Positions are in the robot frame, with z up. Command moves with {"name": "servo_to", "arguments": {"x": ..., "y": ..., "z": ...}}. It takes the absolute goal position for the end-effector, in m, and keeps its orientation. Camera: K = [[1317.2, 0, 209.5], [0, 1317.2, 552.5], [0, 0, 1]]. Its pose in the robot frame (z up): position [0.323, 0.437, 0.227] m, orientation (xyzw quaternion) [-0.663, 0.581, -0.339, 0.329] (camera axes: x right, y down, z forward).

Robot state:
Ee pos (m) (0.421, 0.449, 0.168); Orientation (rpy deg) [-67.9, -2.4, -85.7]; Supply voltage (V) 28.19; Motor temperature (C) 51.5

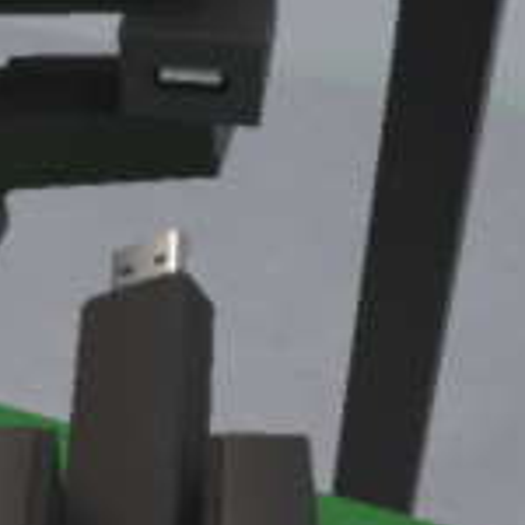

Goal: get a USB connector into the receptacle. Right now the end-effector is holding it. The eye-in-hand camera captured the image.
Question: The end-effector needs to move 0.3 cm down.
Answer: {"name": "servo_to", "arguments": {"x": 0.421, "y": 0.449, "z": 0.165}}

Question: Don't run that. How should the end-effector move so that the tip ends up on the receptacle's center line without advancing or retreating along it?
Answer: {"name": "servo_to", "arguments": {"x": 0.420, "y": 0.449, "z": 0.172}}
